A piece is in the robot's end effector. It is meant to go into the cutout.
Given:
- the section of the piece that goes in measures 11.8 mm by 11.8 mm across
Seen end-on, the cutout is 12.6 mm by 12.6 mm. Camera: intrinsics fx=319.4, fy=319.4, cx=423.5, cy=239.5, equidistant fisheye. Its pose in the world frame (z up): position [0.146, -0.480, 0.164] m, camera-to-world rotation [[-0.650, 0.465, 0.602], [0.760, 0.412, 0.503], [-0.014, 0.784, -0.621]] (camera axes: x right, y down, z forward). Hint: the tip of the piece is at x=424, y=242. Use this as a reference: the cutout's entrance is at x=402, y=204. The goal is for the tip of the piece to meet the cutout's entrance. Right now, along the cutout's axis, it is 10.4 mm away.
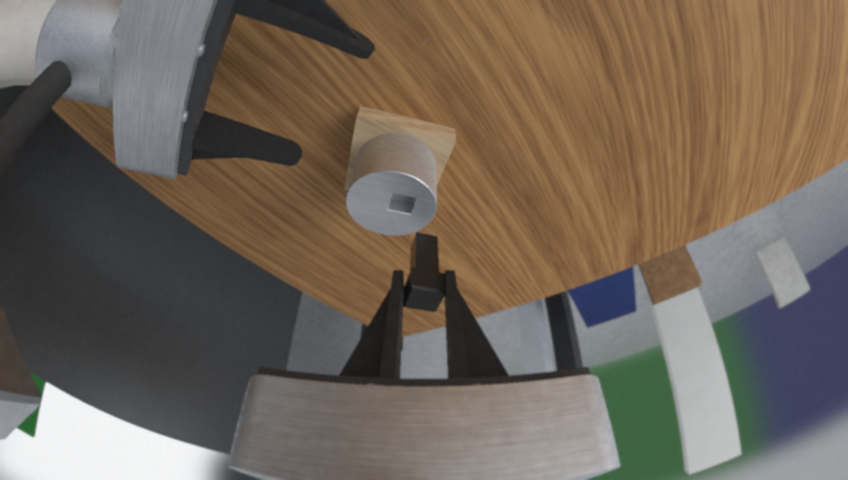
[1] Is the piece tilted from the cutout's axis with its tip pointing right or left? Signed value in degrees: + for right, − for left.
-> 0
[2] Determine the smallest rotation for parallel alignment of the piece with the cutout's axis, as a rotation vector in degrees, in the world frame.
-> [-6, 8, 0]
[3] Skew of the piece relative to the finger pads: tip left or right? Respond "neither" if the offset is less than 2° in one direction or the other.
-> neither
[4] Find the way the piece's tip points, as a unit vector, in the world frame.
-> [0.15, 0.11, -0.98]
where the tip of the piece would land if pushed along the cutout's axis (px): x=424, y=227
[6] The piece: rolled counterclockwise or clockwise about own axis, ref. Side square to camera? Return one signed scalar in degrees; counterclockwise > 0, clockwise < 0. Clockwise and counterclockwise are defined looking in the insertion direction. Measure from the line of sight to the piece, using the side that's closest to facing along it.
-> -16
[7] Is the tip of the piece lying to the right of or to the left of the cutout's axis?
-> right
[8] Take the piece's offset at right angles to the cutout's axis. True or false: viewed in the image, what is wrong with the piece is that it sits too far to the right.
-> True
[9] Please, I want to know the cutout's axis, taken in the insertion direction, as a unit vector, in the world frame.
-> [0.00, 0.00, -1.00]
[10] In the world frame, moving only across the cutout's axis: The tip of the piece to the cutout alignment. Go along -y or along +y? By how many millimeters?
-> 20.8 mm -y
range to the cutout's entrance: 16.7 cm
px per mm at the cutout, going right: 1.9
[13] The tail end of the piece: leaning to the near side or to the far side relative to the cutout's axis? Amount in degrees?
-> 10° to the near side
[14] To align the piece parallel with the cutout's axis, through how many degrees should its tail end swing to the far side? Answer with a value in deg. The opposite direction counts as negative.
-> 10
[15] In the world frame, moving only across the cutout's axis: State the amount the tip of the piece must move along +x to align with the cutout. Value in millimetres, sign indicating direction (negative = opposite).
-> -6.6
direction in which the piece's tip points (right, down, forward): [0.00, -0.66, 0.75]
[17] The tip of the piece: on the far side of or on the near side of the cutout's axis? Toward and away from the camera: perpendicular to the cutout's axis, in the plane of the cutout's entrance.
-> far side
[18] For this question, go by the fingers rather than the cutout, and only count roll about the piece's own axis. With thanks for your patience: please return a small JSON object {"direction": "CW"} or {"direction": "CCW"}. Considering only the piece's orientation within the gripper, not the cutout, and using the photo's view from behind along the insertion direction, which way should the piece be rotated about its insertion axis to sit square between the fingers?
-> {"direction": "CCW"}
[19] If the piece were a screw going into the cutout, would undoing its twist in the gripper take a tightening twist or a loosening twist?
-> It would take a loosening twist of 16 degrees.
